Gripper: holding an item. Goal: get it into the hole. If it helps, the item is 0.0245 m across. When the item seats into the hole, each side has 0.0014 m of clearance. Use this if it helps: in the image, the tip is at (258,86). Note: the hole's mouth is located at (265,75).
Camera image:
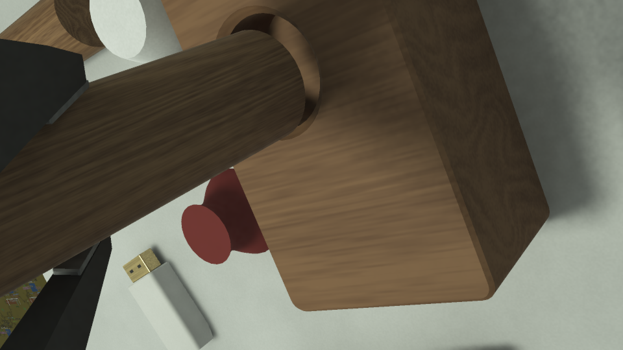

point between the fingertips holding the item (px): (87,155)
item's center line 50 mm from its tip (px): (64,173)
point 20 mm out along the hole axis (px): (204,100)
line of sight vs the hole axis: 42 degrees
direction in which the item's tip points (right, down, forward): [0.56, -0.38, 0.73]
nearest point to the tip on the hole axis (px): (245,83)
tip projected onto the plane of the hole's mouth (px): (278,78)
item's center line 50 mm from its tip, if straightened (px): (63,170)
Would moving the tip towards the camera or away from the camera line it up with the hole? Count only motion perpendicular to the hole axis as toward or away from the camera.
away
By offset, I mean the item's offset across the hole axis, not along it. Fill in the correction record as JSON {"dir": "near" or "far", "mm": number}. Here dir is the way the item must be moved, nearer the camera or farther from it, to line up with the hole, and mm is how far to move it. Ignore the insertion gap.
{"dir": "far", "mm": 3}
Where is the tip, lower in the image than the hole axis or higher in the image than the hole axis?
lower
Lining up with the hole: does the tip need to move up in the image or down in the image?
up
